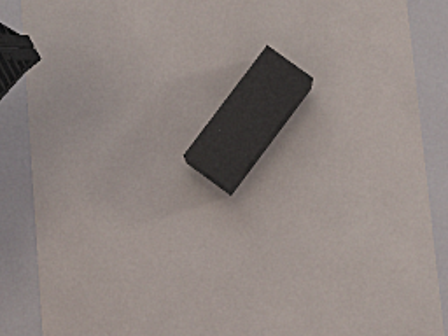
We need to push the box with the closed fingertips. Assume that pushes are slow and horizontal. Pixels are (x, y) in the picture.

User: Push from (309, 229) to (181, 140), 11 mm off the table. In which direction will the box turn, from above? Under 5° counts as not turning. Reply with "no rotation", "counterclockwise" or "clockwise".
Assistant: clockwise
